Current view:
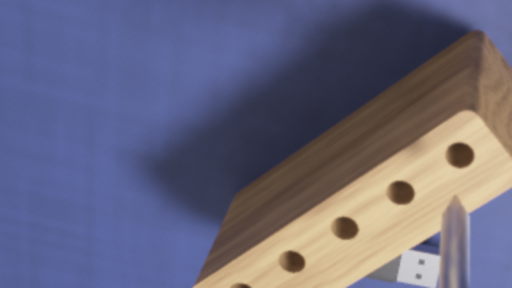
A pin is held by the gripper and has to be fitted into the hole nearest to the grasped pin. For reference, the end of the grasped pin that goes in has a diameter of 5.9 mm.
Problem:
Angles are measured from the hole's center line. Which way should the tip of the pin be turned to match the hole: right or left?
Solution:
Right

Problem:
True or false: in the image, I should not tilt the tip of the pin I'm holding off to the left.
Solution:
True

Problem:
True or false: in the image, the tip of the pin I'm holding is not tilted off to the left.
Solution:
False

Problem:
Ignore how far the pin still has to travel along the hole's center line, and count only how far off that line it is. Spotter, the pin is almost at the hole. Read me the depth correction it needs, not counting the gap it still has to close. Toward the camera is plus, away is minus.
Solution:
+2 mm

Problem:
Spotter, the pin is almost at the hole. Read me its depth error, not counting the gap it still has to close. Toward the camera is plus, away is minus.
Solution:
-2 mm
